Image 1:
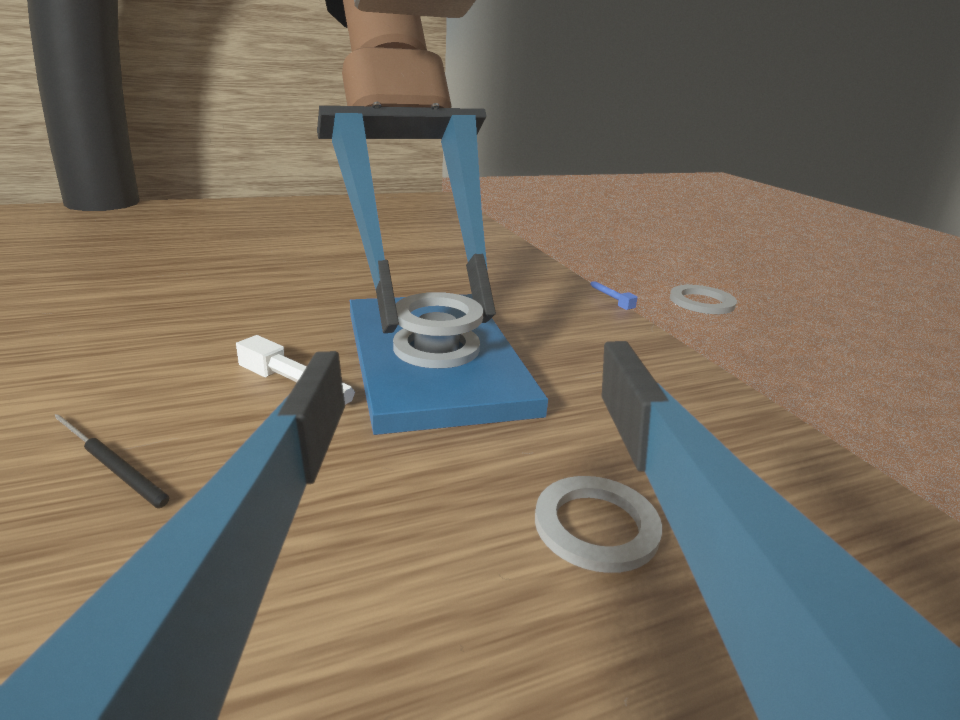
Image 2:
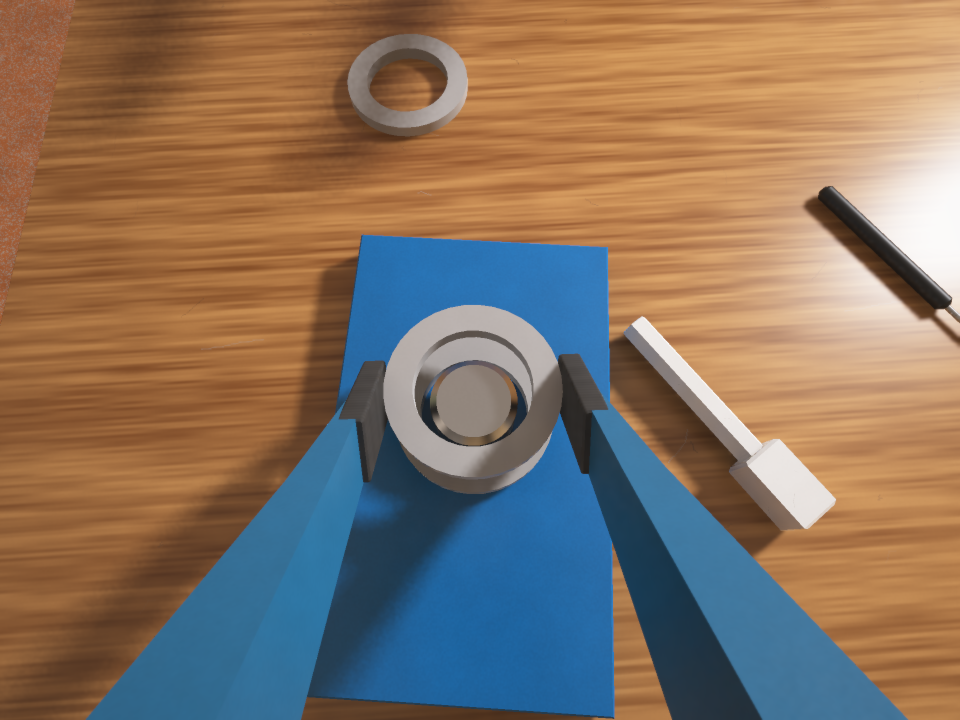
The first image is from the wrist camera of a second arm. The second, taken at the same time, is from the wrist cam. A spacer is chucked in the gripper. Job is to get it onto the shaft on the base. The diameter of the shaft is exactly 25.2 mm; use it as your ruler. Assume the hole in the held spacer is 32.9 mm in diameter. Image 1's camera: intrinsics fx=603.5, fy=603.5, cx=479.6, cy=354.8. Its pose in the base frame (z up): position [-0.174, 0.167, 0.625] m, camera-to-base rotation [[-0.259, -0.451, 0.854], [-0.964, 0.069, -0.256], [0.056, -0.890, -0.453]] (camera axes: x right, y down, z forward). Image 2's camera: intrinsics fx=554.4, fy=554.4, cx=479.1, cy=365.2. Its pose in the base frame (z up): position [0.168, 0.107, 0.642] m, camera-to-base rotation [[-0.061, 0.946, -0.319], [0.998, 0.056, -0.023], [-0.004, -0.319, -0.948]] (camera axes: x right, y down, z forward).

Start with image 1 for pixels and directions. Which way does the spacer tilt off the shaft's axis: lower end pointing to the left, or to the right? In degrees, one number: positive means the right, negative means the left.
0
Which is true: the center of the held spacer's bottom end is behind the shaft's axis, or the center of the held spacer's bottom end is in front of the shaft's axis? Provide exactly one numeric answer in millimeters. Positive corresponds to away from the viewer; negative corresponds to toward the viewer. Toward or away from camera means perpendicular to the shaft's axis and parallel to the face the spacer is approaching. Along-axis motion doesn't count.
-1.8
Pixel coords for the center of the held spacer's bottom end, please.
(438, 317)
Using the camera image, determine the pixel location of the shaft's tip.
(437, 319)
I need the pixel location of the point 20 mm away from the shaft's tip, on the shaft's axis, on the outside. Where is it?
(438, 285)
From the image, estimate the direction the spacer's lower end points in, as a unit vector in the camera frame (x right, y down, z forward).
[-0.05, 0.89, 0.46]
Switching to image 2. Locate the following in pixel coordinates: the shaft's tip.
(473, 400)
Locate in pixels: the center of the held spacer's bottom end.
(473, 391)
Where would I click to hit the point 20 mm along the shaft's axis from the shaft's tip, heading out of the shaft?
(472, 379)
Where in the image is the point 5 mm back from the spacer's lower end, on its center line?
(473, 386)
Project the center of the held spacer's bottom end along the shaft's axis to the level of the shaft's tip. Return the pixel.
(473, 393)
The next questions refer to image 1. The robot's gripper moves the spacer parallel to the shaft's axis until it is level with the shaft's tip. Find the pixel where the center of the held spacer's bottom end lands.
(438, 320)
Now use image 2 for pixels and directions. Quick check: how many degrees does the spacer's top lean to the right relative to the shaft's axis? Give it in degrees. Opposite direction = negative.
0
